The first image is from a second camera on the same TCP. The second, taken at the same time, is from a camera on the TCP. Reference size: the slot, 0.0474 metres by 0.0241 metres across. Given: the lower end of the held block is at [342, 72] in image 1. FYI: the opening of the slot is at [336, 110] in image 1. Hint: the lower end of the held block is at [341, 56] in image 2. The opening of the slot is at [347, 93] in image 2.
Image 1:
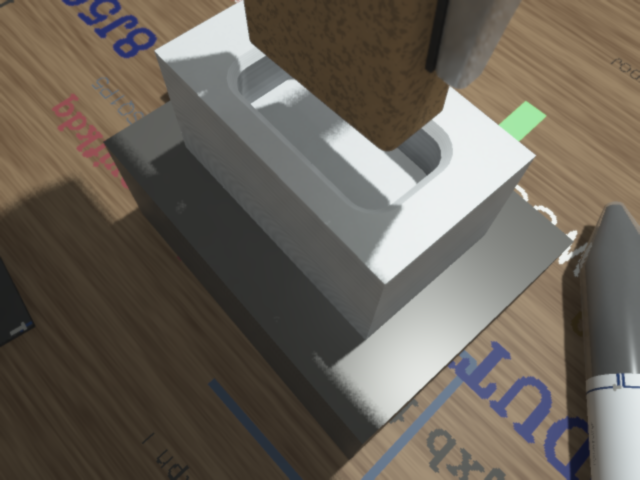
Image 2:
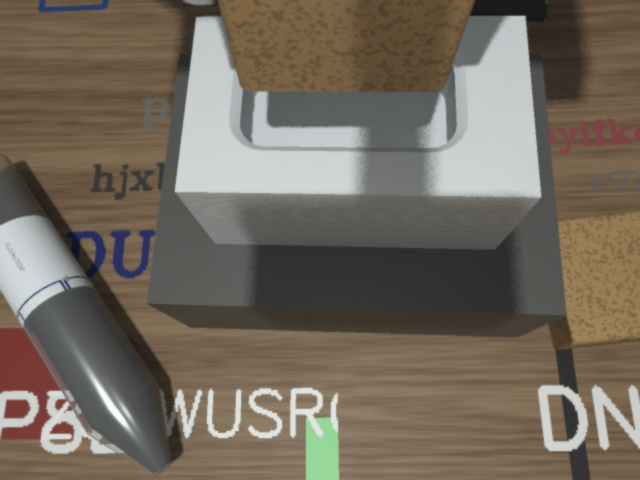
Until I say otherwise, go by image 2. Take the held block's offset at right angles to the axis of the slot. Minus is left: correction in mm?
1.1 mm

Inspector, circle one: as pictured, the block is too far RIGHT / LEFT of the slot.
Left

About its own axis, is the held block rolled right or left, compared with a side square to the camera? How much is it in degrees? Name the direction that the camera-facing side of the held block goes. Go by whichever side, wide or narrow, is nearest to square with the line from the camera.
Right, 2°

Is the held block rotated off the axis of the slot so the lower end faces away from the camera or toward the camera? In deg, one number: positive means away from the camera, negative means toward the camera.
0

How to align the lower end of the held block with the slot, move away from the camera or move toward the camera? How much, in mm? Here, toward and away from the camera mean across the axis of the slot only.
Toward, 0.3 mm

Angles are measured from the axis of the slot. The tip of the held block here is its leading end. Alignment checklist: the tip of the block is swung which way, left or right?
left

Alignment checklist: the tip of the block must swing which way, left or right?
right

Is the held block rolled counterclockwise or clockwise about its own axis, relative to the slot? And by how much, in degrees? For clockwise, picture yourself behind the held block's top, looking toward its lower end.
Counterclockwise, 1°
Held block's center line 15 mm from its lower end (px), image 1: [345, 7]
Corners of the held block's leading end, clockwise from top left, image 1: [244, 39], [305, 0], [448, 107], [386, 156]
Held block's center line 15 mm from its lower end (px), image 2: [344, 2]
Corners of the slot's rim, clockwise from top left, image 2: [244, 46], [455, 46], [459, 144], [235, 141]
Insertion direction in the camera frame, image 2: [0.05, 0.30, 0.95]
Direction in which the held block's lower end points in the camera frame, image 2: [0.01, 0.30, 0.95]
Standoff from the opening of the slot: 12.7 mm
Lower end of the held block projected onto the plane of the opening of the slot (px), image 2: [342, 92]
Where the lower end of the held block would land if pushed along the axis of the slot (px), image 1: [339, 114]
